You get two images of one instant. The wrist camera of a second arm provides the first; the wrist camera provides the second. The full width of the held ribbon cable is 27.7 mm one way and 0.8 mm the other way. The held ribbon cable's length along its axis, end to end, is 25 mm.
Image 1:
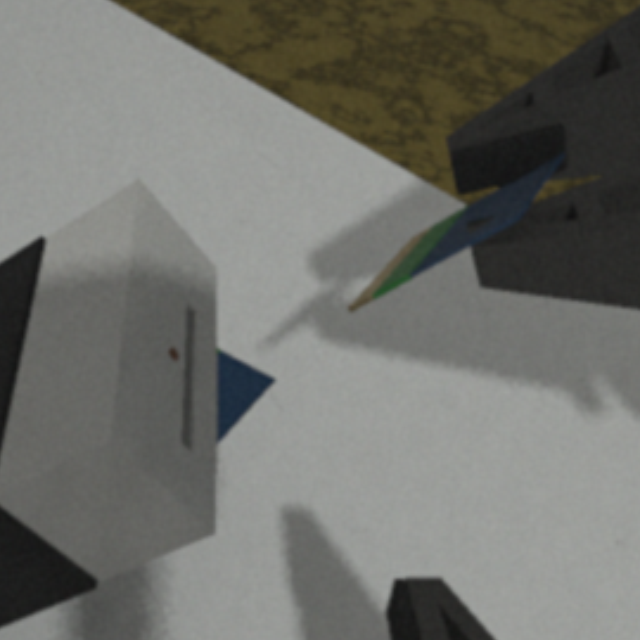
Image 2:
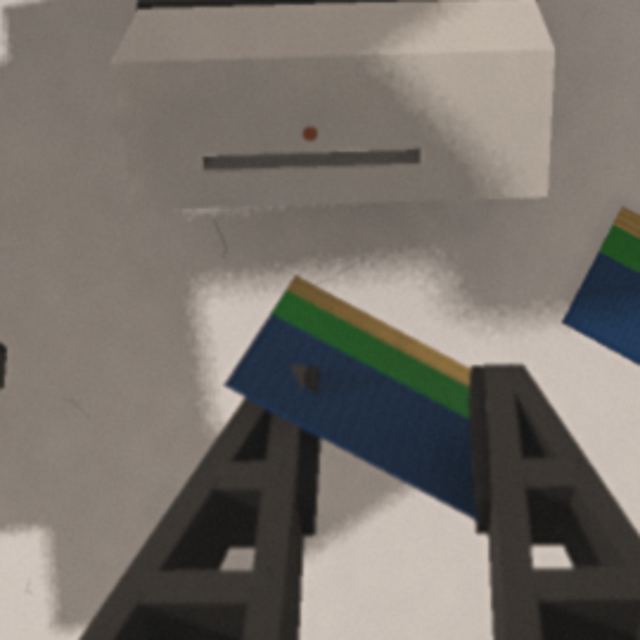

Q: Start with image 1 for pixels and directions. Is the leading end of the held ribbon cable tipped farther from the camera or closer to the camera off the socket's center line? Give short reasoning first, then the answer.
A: If it were straight, the held ribbon cable would be seen about 78° from end-on
It's seen about 63° from end-on
Its tail end leans 78 - 63 = 15° closer to the camera, so its leading end points farther from the camera
Final answer: farther
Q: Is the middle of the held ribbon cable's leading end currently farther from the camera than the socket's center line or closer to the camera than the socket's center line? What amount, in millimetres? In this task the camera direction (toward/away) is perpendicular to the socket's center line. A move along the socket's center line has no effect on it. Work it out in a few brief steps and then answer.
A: Image 1: leading end at (383, 272), socket at (189, 372)
Image 2: leading end at (400, 334), socket at (312, 160)
Let g be the gap along the axis, d the offset away from image 1's camera, and s the offset downward in image 1
s ≈ -0.1 mm
In image 1 it looks 31.2 mm out along the axis: 0.91 g + 0.41 d = 31.2
In image 2 it looks 11.8 mm across the axis (right is positive): 0.88 d - 0.48 s = 11.8
Solving: g = 28.3 mm, d = 13.4 mm
Final answer: farther, 13.4 mm
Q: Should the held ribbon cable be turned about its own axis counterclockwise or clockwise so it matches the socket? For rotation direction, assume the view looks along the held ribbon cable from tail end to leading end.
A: counterclockwise
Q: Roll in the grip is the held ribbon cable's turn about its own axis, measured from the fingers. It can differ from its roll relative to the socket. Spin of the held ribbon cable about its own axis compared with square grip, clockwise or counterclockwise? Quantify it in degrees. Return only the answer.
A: clockwise, 27°
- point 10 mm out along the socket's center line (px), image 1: (248, 342)
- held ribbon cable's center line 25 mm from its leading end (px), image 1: (542, 183)
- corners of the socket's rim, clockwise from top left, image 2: (202, 157), (420, 150), (420, 164), (204, 171)
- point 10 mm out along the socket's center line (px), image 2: (308, 198)
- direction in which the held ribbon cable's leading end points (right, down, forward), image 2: [0.16, -0.30, 0.94]
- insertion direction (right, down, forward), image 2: [-0.03, -0.47, 0.88]
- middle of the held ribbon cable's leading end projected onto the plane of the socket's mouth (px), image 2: (394, 209)
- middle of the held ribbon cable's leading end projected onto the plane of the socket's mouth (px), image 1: (221, 355)
